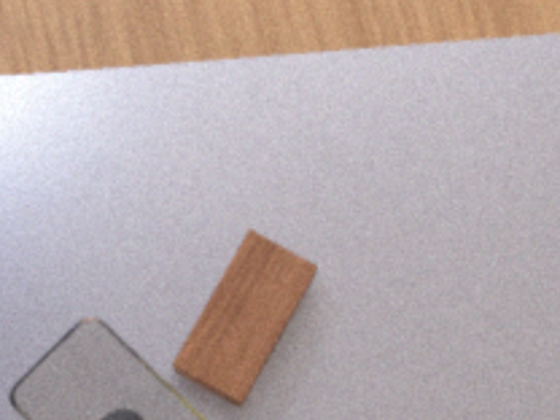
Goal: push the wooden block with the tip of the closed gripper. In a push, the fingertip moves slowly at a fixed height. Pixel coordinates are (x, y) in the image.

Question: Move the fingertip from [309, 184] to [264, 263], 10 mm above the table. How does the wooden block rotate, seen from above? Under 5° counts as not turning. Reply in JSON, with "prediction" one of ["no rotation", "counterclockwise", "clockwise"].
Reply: {"prediction": "no rotation"}
